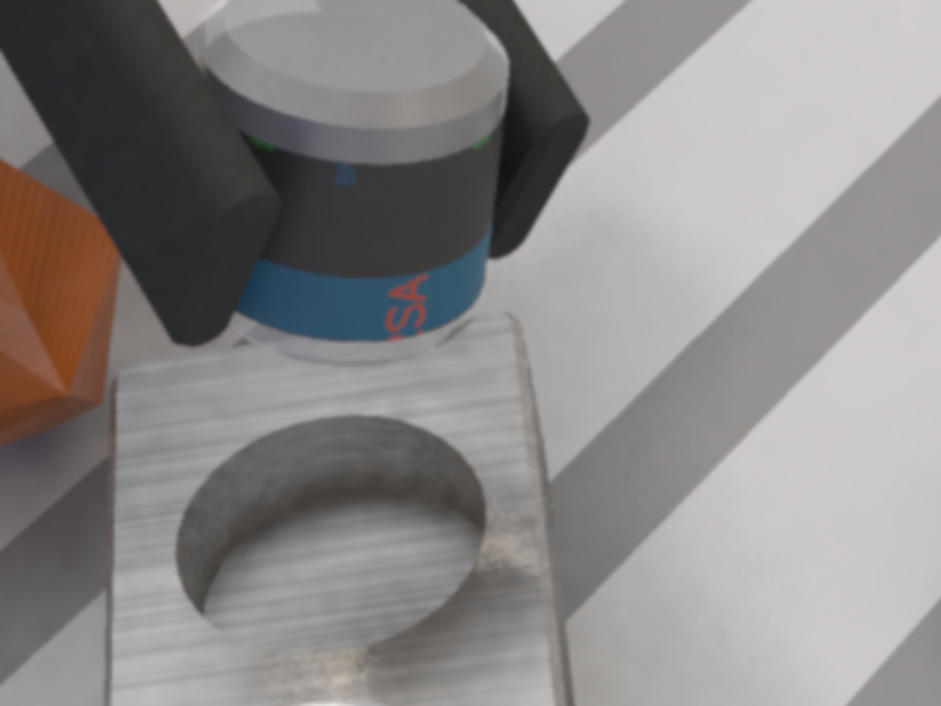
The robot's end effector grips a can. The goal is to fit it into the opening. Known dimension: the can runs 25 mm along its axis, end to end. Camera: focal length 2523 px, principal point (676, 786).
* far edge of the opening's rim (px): (301, 422)
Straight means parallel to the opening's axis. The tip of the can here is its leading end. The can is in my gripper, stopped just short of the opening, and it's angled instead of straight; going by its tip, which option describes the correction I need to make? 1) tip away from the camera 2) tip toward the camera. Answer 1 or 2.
1
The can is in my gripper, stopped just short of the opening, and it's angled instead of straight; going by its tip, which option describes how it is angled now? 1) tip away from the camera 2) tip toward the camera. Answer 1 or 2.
2
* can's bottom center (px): (336, 298)
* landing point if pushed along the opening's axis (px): (389, 495)
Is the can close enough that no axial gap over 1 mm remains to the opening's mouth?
no
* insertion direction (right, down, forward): [0.09, 0.57, 0.81]
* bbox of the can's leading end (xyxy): [214, 233, 456, 367]
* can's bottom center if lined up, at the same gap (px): (271, 334)
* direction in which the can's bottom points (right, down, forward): [-0.15, 0.73, 0.67]
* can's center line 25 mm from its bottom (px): (355, 31)
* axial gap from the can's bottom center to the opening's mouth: 25.6 mm
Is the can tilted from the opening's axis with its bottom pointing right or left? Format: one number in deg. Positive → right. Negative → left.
-16
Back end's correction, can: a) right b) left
b
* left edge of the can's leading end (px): (214, 300)
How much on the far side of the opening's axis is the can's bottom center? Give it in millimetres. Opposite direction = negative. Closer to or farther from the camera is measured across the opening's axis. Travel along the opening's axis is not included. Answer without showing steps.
2.3
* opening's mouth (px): (330, 530)
